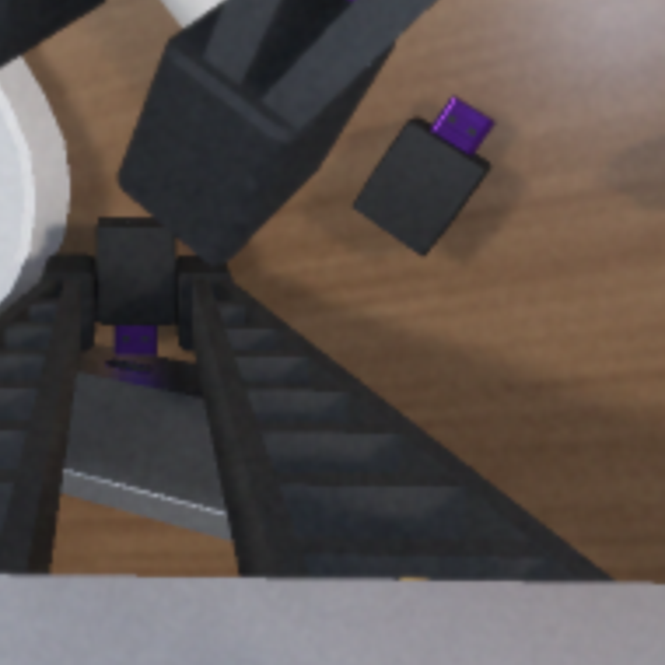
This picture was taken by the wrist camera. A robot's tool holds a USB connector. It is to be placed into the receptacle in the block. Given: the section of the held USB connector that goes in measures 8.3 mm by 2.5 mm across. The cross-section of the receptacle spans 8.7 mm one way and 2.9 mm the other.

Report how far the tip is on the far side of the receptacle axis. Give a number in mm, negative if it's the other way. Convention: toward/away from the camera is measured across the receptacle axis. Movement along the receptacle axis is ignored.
2
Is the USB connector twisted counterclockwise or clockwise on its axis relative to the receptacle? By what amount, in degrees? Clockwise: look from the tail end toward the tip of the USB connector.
Hard to tell from this view: somewhere between 22 degrees counterclockwise and 60 degrees counterclockwise. I'd look again from closer, or from another side.
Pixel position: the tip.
(136, 354)
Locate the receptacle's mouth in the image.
(128, 366)
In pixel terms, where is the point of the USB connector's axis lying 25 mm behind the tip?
(135, 224)
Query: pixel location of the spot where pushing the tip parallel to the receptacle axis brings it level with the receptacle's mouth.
(136, 361)
